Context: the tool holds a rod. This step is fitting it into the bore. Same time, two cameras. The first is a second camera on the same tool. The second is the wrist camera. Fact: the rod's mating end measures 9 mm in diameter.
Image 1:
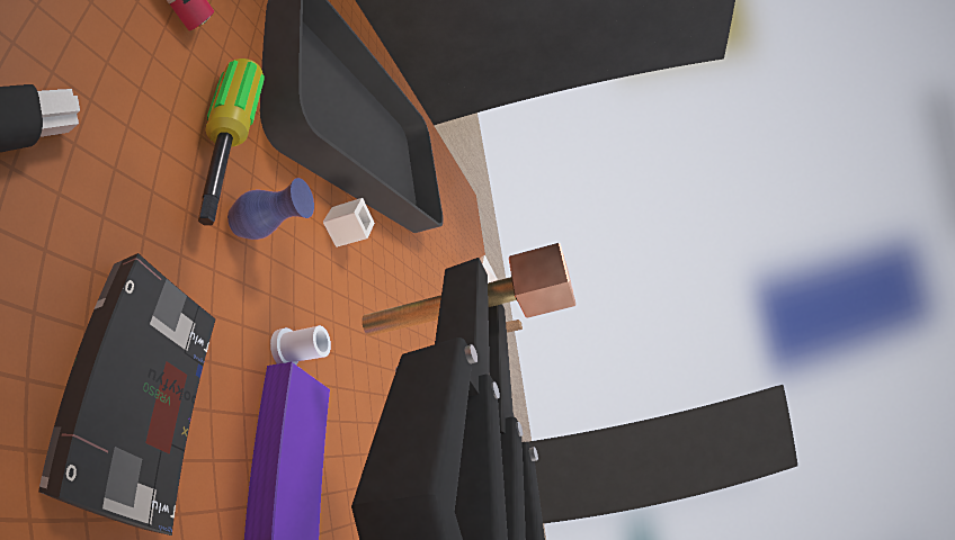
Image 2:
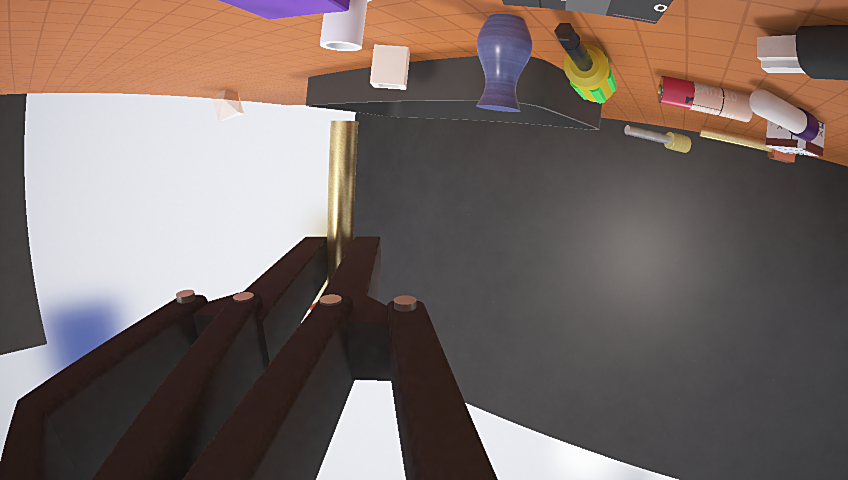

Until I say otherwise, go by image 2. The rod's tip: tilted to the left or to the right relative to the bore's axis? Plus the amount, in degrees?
2.1° left
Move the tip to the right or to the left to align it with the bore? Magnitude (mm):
3.7 mm left
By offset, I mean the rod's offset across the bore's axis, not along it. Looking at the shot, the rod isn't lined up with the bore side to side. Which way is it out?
Right
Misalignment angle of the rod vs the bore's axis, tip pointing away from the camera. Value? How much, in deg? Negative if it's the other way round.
-0.5
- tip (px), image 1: (367, 325)
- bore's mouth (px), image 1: (322, 341)
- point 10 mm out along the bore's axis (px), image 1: (341, 337)
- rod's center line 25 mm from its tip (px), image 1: (423, 311)
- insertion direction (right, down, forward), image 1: [-0.95, 0.22, 0.21]
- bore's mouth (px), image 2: (340, 46)
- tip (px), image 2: (344, 120)
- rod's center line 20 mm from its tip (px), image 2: (341, 182)
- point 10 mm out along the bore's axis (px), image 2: (337, 75)
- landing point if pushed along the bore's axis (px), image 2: (352, 46)
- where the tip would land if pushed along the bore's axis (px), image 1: (317, 335)
